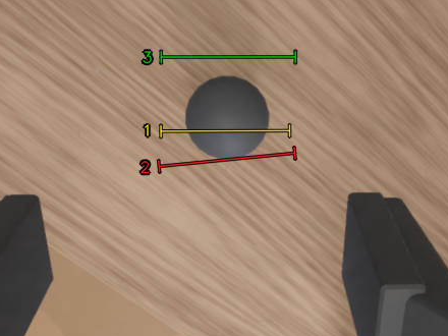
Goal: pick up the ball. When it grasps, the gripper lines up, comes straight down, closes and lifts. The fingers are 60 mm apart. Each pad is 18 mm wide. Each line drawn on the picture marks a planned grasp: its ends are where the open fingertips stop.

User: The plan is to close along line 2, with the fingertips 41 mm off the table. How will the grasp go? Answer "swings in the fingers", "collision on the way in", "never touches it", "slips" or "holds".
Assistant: never touches it
